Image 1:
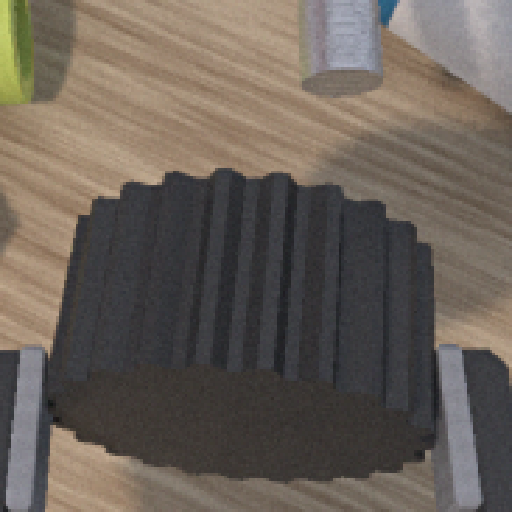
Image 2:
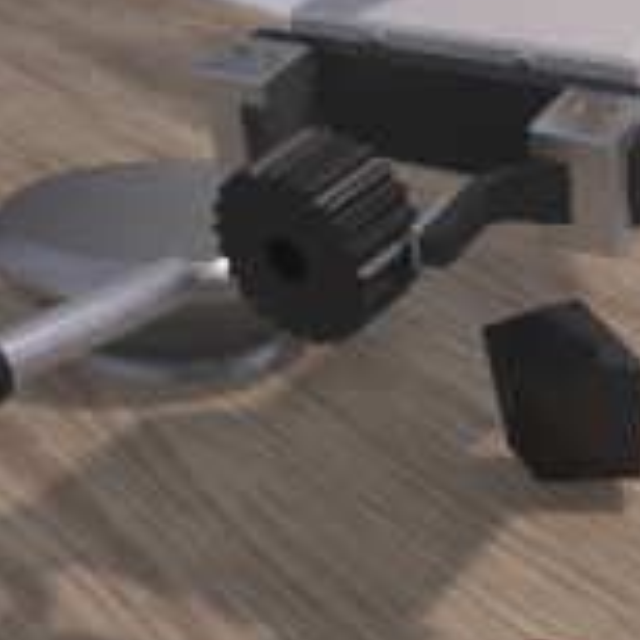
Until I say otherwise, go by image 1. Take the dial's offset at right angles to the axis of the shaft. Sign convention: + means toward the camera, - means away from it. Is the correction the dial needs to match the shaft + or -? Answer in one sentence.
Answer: The correction is -.
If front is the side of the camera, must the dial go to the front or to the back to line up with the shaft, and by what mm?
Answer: To the back, 1 mm.
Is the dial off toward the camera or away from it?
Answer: toward
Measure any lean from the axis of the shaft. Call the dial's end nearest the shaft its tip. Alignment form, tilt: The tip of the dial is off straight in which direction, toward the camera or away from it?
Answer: The tip is off straight by 15° away from the camera.
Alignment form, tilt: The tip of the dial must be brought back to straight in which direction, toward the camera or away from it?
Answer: The tip must be brought back 15° toward the camera.
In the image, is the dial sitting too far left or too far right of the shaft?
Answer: Left
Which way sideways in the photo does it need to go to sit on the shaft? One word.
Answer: right
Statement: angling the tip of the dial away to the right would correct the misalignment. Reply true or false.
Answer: false
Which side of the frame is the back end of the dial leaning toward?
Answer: Left
